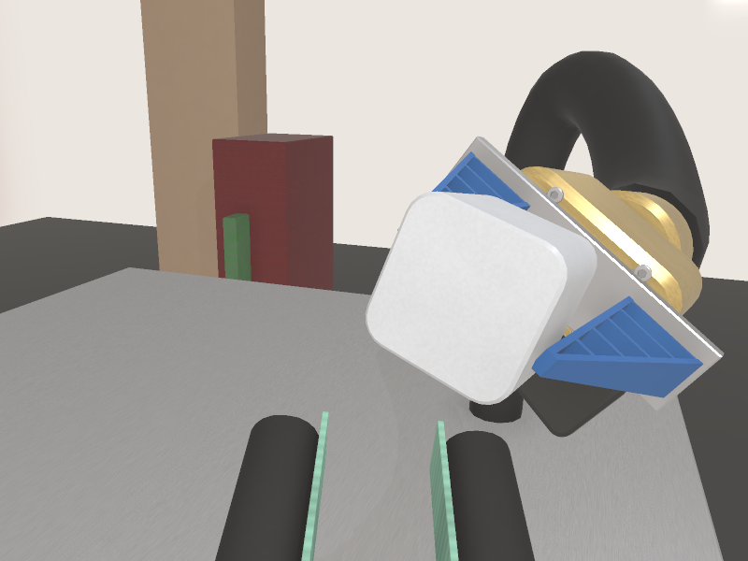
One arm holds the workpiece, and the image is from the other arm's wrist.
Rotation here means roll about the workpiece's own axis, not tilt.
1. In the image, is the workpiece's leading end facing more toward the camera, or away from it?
Toward
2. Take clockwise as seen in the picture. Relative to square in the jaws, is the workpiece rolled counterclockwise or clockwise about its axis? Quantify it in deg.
17° counterclockwise
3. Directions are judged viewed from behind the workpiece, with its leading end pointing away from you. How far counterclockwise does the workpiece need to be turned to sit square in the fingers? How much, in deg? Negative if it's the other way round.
17
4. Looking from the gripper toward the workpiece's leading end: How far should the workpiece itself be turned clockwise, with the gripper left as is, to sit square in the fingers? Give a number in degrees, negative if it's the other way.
-17
